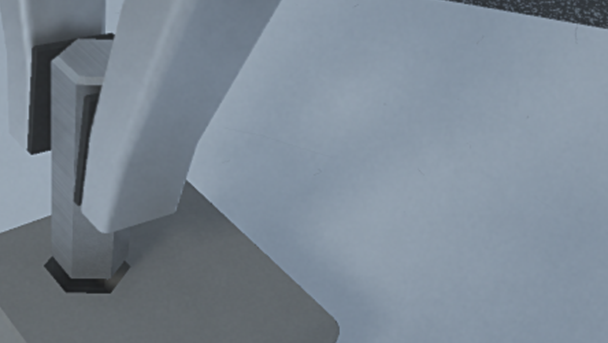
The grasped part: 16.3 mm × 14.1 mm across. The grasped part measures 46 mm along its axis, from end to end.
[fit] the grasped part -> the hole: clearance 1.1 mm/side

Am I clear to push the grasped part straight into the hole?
Yes. It's lined up and straight, so push it straight in.
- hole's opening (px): (87, 266)
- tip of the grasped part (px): (89, 258)
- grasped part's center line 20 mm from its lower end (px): (93, 183)
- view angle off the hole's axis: 47°
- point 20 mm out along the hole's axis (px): (90, 192)
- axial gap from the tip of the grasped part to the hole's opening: 2.3 mm
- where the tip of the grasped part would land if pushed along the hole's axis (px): (89, 266)
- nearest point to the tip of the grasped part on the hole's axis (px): (87, 258)
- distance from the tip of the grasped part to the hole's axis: 0.4 mm
